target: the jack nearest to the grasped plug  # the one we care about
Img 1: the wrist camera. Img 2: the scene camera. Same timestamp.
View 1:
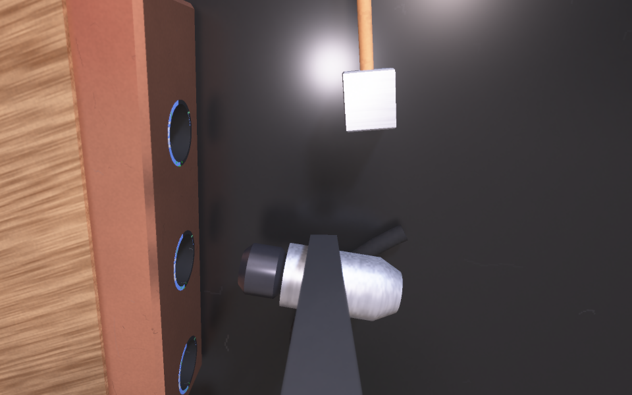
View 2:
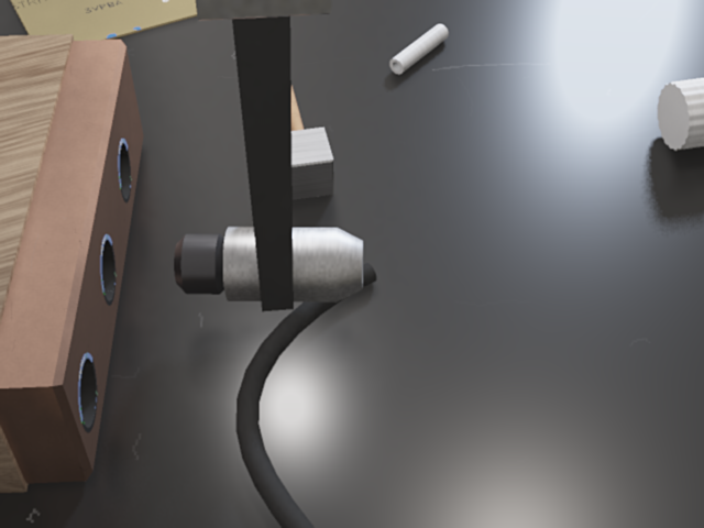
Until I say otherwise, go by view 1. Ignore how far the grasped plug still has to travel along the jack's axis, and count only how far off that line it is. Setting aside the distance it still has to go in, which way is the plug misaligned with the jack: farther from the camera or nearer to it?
Nearer
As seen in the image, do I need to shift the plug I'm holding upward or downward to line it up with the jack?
upward
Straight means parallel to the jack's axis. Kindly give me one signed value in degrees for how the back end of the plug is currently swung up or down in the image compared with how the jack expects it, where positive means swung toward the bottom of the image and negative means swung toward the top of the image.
+4°
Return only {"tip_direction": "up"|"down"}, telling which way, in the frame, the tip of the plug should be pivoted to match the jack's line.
{"tip_direction": "down"}
